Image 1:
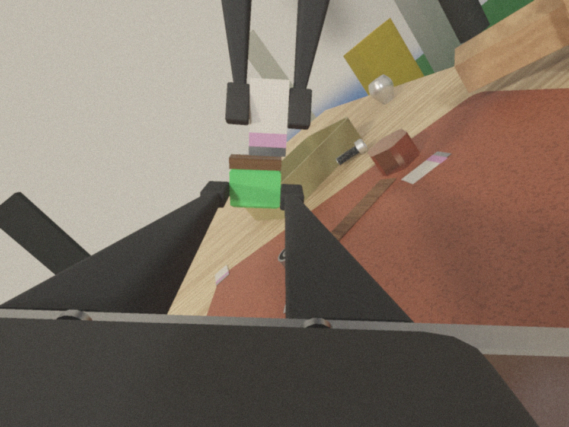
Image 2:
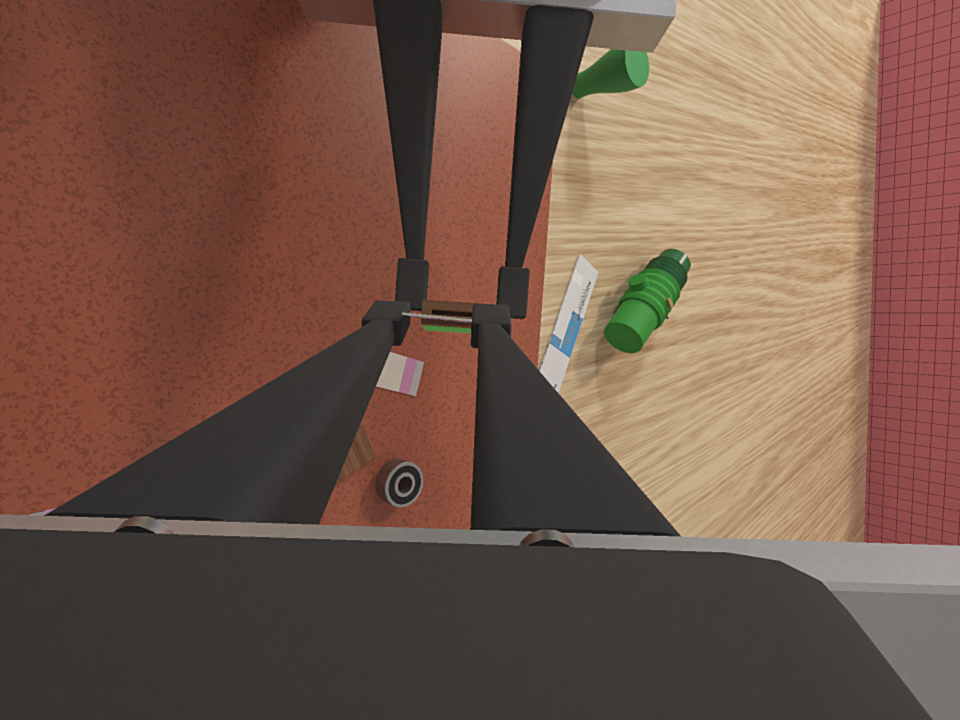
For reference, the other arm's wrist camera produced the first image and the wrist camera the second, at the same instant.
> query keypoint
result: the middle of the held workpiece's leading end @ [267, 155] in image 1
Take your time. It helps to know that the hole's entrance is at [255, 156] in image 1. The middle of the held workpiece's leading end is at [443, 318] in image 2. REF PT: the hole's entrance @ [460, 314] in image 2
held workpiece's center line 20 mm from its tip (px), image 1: [268, 109]
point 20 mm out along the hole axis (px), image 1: [256, 110]
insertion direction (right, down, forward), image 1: [-0.04, 0.92, 0.39]
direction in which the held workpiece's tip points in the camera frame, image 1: [-0.05, 0.95, 0.30]
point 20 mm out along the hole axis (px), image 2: [460, 304]
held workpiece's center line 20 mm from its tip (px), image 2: [439, 317]
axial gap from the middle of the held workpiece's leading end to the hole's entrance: 0.2 mm
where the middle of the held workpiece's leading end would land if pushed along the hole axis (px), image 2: [443, 318]
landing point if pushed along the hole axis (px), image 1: [267, 156]
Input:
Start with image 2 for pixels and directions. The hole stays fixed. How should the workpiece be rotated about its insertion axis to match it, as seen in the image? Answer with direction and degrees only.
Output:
counterclockwise 2 degrees
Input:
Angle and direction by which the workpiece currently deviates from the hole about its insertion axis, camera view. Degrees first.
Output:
2° clockwise
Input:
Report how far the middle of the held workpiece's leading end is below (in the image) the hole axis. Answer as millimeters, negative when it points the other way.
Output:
1.4
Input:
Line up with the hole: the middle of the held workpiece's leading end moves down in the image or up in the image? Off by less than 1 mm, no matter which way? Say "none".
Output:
up
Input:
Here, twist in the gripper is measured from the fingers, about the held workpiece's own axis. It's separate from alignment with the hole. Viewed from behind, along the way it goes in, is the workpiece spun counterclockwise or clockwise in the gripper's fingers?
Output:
clockwise
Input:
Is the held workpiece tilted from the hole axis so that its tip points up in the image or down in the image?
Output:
up
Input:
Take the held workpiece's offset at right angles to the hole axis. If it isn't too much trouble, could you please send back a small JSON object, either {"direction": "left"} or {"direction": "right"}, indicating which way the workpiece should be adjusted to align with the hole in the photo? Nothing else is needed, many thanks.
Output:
{"direction": "right"}
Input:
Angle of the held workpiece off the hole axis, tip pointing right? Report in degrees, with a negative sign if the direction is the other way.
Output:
1
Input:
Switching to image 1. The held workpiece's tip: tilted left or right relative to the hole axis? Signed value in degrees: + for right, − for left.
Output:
-1
